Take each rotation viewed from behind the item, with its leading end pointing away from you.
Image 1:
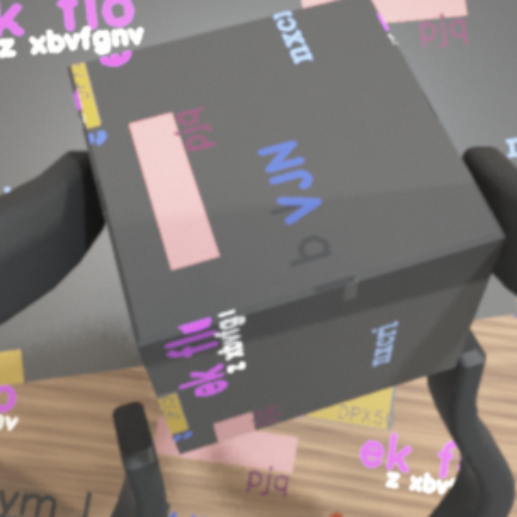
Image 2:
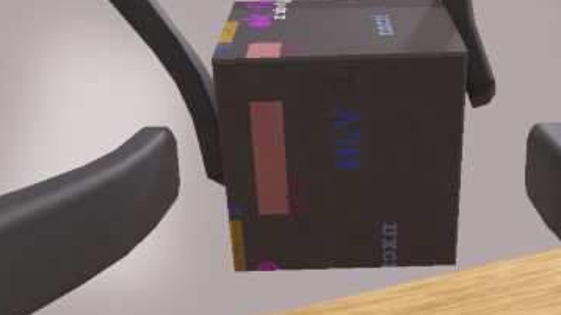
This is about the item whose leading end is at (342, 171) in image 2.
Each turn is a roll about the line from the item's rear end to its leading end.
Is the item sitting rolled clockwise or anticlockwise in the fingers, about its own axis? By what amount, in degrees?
Anticlockwise, 18°
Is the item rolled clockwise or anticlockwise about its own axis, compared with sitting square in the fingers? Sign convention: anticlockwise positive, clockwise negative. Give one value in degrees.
+18
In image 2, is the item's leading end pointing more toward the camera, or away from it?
Toward
